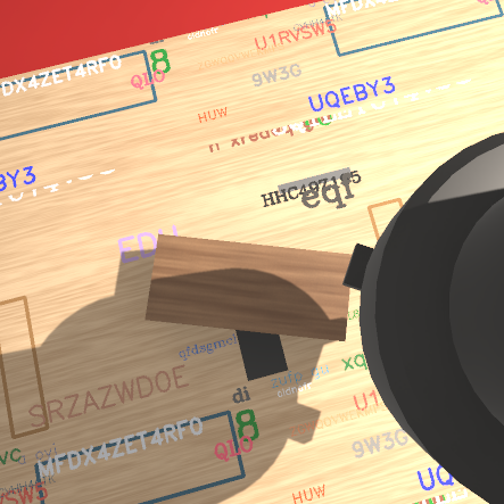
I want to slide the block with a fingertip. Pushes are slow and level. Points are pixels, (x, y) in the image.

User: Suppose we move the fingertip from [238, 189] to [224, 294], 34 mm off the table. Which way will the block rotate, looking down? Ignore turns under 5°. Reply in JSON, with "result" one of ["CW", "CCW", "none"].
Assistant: {"result": "CCW"}

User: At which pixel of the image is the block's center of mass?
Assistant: [253, 290]
